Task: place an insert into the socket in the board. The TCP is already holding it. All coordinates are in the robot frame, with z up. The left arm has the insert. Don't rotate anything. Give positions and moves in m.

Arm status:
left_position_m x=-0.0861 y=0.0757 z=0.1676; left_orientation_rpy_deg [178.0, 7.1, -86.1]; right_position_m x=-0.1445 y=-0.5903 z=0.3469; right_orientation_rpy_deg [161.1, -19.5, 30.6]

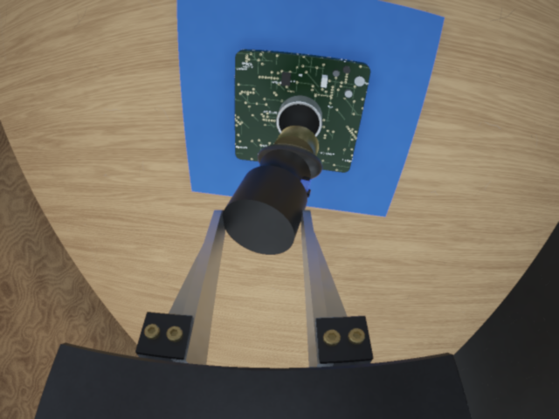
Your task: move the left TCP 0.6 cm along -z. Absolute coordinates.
x=-0.0861 y=0.0757 z=0.1616
